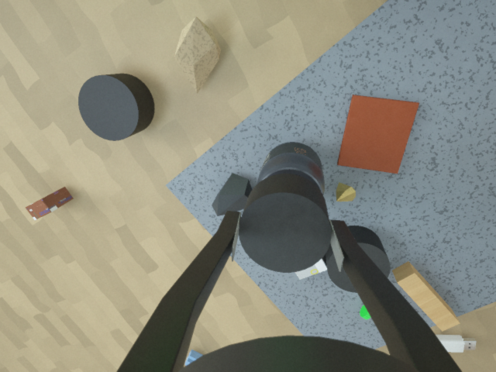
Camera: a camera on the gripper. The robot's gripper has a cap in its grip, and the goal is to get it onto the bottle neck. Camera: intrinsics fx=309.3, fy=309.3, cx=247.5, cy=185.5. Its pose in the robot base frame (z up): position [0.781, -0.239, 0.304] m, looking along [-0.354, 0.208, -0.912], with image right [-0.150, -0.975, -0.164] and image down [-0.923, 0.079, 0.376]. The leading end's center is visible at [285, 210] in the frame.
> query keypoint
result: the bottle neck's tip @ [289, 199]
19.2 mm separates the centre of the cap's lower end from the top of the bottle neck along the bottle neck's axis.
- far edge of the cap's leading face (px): [282, 244]
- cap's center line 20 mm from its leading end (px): [284, 225]
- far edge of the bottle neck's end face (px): [286, 227]
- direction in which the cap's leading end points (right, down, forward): [0.15, -0.38, 0.91]
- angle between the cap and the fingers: 4°
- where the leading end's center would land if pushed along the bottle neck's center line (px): [287, 199]
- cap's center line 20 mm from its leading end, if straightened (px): [284, 225]
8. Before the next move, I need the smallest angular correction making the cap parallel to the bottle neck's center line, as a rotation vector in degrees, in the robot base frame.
[-1, 0, 0]
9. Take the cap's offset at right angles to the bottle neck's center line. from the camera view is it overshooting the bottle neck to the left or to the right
to the left
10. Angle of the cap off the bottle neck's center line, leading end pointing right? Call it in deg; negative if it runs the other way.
-1
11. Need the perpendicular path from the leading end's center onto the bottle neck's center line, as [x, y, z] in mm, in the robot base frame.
[-0.4, -1.4, 0.0]
